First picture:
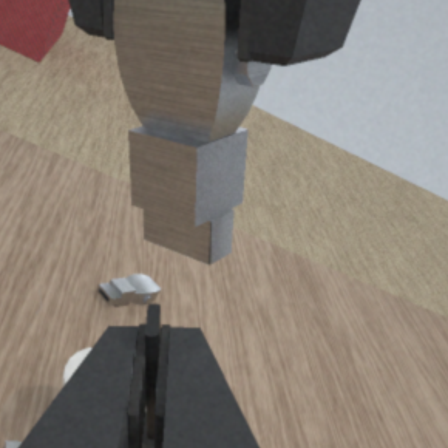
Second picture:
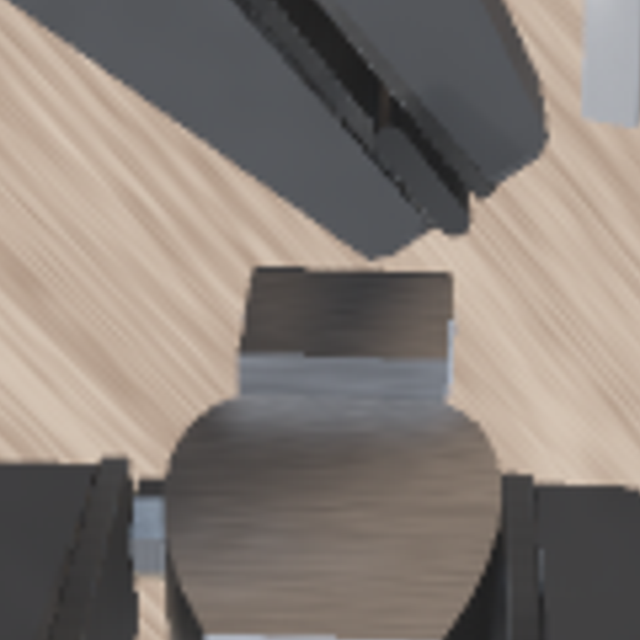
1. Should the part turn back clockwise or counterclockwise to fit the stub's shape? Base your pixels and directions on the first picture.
clockwise
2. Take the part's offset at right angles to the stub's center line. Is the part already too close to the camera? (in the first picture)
Yes
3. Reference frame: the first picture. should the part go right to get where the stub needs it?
no
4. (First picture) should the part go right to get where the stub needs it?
no
